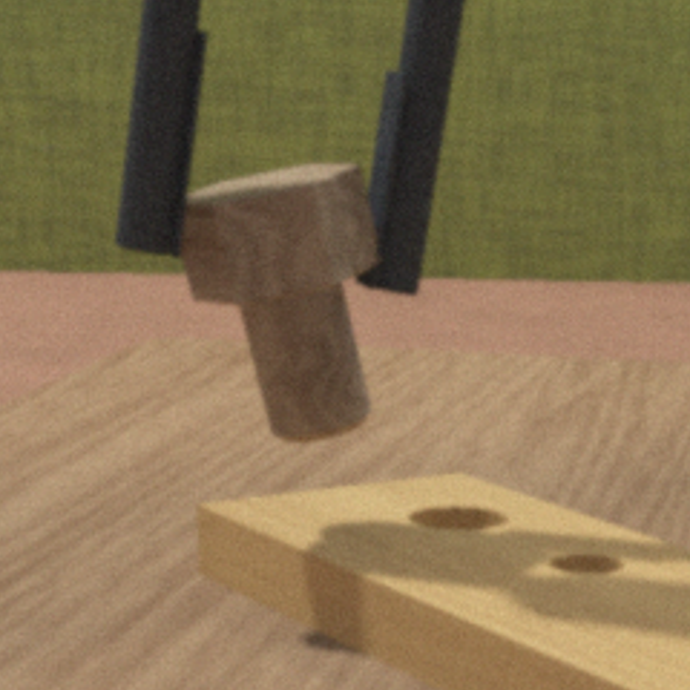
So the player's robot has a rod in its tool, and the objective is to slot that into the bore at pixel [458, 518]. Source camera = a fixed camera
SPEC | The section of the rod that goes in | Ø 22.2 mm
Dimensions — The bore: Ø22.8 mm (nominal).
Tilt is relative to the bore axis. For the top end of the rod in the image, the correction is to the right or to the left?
right
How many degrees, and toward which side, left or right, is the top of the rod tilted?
12.5 degrees, left
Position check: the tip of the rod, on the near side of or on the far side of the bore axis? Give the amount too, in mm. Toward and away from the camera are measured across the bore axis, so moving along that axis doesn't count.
Unclear from this view: probably between 15 mm to the near side and 3 mm to the near side. I'd look again from closer, or from another side.
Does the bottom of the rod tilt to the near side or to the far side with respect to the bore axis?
Far side
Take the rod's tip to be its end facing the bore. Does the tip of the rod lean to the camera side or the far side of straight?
It leans to the far side, by 3.1°.
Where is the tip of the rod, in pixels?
(323, 429)
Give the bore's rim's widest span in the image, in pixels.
101
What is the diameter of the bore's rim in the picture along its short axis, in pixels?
23
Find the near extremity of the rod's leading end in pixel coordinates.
(322, 440)
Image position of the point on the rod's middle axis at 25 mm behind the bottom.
(295, 315)
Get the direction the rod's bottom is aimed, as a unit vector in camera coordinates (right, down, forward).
[0.18, 0.90, 0.40]
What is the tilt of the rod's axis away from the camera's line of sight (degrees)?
76.9
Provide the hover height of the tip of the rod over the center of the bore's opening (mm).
21
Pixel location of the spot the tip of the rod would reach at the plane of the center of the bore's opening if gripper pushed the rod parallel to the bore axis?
(324, 525)
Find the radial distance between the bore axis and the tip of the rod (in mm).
31
